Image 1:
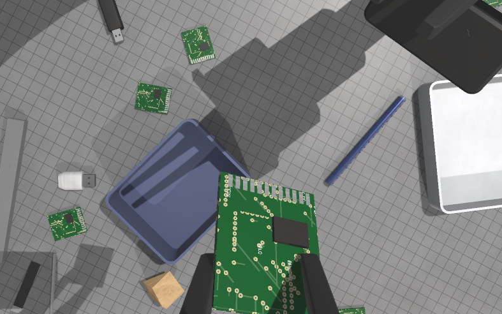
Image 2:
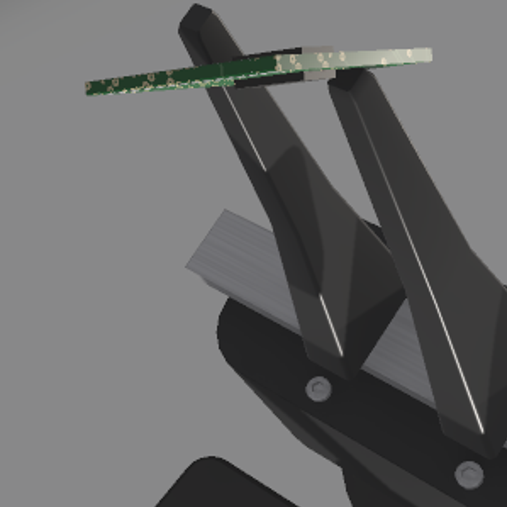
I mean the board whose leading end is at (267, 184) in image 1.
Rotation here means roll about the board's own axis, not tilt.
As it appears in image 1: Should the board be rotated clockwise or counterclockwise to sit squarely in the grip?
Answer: Counterclockwise
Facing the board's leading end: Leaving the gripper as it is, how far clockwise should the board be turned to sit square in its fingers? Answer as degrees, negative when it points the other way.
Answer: 24.6
